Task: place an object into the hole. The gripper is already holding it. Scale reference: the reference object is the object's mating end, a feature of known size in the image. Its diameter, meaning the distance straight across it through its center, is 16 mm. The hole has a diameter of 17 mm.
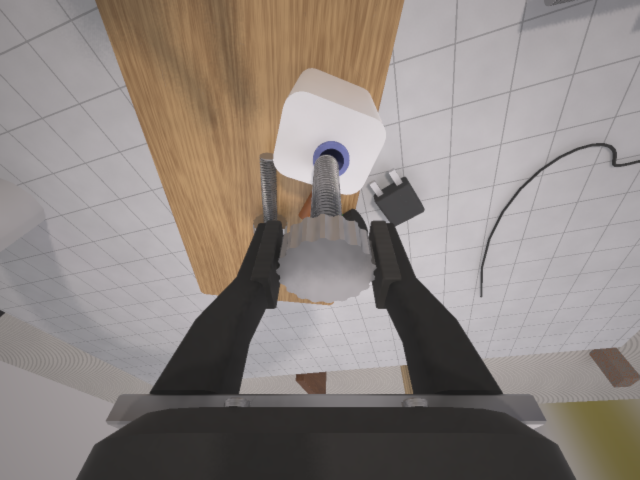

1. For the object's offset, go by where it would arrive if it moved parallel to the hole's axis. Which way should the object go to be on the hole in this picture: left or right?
right
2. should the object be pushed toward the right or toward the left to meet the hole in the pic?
toward the right
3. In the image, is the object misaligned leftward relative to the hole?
Yes
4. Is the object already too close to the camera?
No
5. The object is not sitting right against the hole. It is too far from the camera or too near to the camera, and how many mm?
Too far from the camera, by 1.6 mm.
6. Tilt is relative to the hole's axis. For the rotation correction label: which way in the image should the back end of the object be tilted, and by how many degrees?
Left, 2°
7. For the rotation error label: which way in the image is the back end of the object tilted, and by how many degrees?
Right, 2°
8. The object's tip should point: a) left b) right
b
